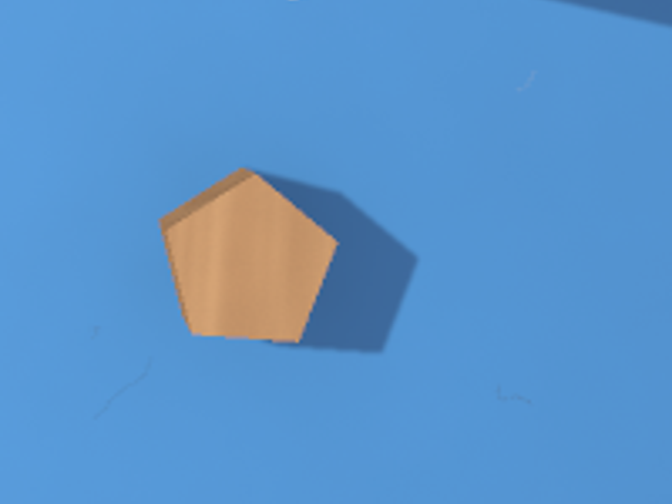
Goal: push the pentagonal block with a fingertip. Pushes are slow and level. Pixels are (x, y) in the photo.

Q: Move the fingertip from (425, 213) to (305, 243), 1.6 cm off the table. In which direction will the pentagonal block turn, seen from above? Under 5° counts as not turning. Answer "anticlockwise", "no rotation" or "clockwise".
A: no rotation
